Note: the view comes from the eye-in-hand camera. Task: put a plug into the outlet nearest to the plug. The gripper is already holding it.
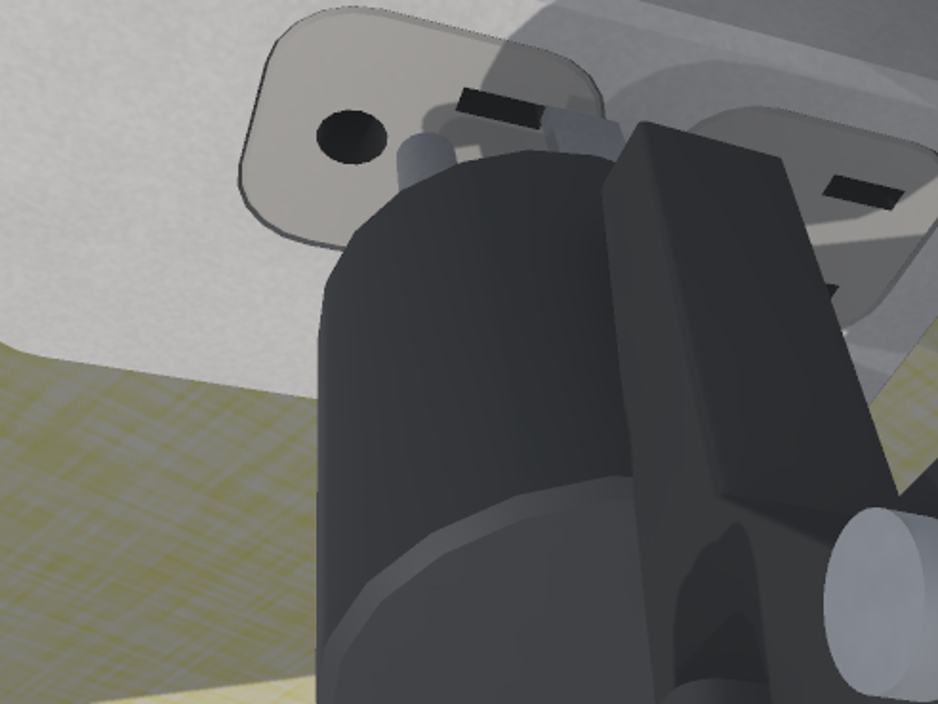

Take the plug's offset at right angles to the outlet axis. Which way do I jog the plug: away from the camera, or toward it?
away

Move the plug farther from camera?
Yes

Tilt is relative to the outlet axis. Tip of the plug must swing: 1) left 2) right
2

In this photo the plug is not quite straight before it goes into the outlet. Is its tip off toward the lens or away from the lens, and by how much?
Away from the lens, 6°

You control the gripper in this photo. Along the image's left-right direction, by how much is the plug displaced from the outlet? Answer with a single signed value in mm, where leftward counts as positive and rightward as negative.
-6 mm

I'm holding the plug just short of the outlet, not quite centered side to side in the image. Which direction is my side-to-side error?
Rightward.

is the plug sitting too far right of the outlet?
yes
